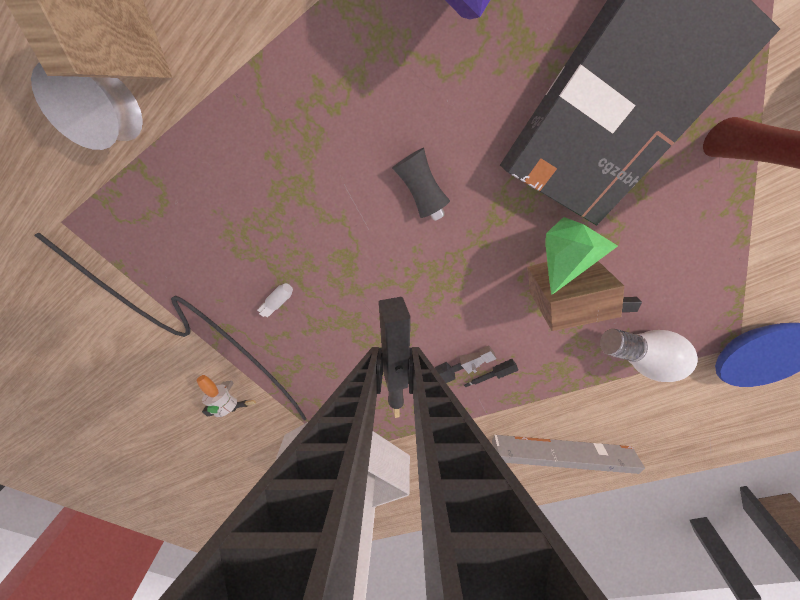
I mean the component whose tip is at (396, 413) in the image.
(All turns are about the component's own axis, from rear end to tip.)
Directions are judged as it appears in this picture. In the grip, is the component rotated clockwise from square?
No
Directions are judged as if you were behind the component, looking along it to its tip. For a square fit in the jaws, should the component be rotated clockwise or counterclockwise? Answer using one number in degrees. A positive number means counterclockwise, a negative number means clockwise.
-15
